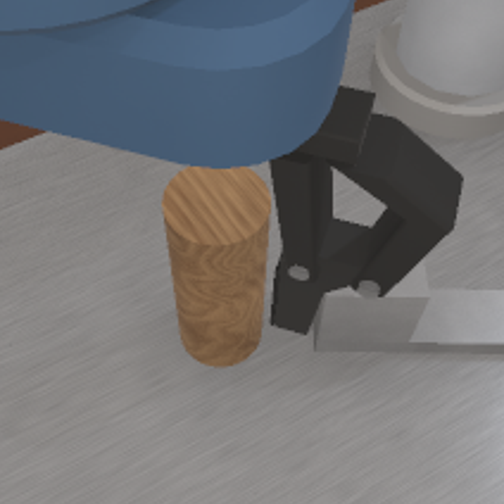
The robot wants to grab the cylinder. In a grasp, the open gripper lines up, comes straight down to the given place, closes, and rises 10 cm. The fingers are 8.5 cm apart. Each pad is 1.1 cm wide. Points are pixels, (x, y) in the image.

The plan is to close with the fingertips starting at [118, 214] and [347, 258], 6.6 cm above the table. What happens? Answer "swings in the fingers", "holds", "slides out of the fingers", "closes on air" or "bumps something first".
holds
